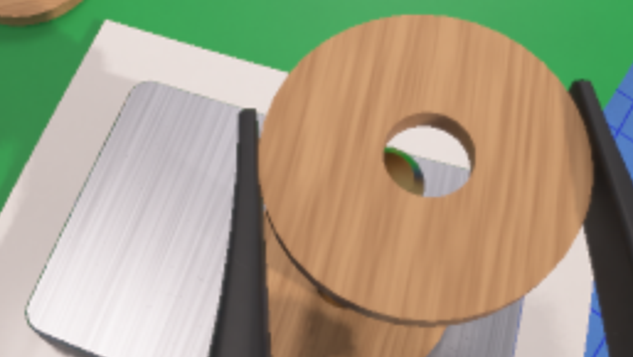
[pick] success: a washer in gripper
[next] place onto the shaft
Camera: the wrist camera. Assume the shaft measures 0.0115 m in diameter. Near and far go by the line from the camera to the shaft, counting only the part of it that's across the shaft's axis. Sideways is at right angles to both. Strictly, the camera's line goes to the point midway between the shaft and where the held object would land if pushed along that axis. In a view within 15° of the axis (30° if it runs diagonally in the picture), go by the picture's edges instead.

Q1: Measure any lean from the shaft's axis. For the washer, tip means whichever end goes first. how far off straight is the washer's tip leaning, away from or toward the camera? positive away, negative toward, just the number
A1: +4°
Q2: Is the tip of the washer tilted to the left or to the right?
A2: The tip is tilted to the right.
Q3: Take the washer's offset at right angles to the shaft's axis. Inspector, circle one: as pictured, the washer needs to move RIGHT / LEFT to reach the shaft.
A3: Left
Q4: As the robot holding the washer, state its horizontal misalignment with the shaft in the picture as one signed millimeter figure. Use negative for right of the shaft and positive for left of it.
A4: -4.3 mm
